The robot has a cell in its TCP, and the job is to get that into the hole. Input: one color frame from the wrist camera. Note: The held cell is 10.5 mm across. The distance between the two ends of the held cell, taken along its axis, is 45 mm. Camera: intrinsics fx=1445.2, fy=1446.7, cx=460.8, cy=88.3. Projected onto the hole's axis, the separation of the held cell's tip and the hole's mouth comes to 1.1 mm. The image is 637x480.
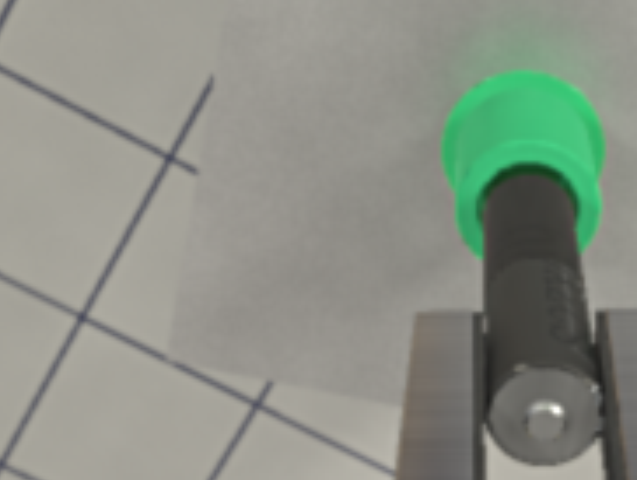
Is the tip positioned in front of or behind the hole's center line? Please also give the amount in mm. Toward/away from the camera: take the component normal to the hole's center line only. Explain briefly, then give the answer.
Tip at (528, 215), hole at (528, 209)
Gap along the axis ≈ 1.1 mm
Pushed straight in, it lands at (528, 211)
Its miss has a component of 2.0 px away from the viewer
Scale that way ≈ 7.9 px/mm
Offset = 2.0 / 7.9 = 0.3 mm
Final answer: 0.3 mm behind
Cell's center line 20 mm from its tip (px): (534, 293)
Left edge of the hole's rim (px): (478, 213)
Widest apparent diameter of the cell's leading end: 87 px
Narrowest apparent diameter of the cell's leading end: 79 px
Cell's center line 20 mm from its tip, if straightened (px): (534, 293)
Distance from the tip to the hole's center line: 0.3 mm
